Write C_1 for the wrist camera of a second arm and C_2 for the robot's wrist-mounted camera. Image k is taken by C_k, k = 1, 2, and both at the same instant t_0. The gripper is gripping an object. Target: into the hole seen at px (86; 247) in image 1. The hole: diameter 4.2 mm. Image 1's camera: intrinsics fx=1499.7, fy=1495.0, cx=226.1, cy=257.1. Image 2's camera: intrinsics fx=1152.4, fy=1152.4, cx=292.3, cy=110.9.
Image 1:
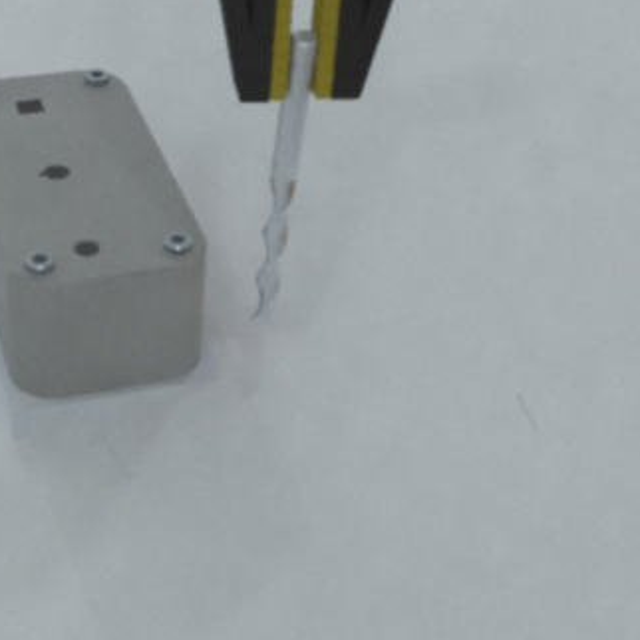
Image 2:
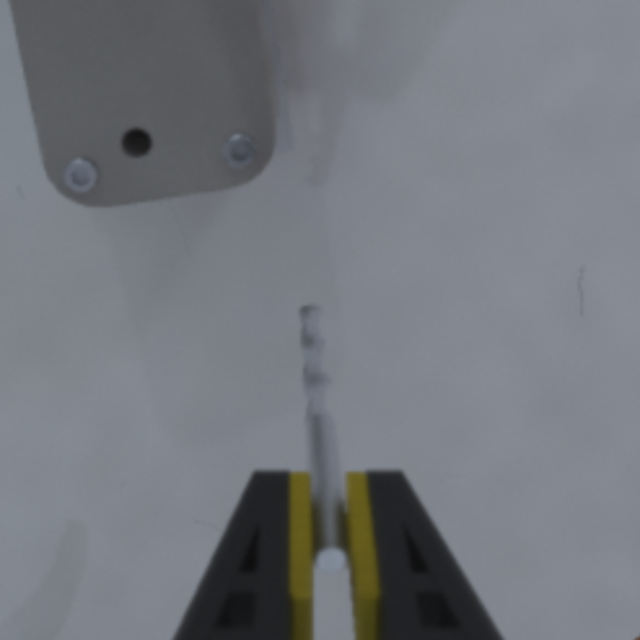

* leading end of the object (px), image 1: (262,319)
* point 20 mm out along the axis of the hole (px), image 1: (85,143)
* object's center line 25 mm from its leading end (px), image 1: (280,196)
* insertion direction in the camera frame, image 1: [-0.05, 0.81, 0.58]
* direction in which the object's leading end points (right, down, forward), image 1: [-0.09, 0.73, 0.68]
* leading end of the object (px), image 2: (311,309)
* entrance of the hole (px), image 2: (136,143)
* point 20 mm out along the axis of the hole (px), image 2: (115,179)
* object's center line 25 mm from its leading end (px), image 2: (319,408)
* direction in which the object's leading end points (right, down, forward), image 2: [-0.02, -0.32, 0.95]
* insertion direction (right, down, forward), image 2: [0.00, -0.20, 0.98]
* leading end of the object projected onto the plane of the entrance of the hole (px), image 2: (311,304)
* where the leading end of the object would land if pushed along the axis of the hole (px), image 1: (261,330)
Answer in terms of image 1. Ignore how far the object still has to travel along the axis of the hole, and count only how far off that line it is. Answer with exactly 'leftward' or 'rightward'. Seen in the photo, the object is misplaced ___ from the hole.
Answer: rightward
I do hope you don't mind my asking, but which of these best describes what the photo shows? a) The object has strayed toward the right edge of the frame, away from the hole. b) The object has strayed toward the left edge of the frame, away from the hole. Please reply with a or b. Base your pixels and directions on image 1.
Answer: a
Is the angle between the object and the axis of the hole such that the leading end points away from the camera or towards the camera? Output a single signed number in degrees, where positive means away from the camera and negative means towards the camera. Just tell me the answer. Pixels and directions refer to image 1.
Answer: 7
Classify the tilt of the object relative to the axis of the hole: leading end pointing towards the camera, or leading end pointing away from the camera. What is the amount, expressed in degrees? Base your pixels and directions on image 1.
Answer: 7 deg away
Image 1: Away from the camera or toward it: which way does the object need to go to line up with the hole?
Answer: away
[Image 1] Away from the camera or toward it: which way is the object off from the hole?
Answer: toward
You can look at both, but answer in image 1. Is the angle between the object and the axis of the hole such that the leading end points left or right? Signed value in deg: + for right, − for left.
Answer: -2
